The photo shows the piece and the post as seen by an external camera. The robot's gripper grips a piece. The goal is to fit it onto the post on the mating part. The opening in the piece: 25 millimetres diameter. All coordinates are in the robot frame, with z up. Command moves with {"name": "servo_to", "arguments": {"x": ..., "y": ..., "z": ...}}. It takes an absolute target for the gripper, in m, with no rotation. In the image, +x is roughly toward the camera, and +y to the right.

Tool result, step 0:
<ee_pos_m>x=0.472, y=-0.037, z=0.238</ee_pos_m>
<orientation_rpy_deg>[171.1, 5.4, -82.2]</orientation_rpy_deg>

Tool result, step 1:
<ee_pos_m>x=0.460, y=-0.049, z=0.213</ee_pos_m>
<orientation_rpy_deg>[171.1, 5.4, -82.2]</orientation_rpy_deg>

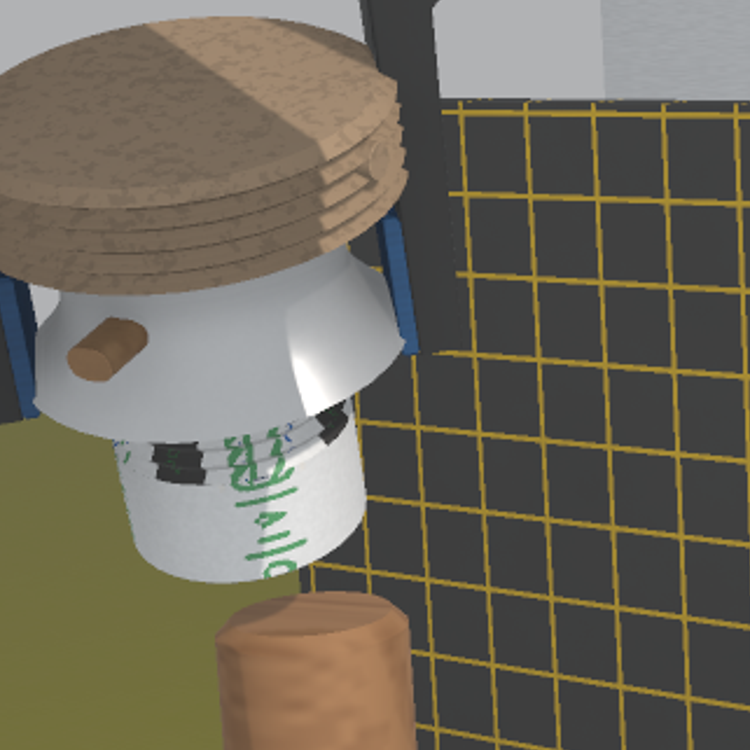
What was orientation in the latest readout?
[171.1, 5.4, -82.2]
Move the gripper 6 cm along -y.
{"name": "servo_to", "arguments": {"x": 0.460, "y": -0.109, "z": 0.213}}
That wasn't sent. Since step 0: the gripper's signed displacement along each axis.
x=-0.012, y=-0.012, z=-0.025
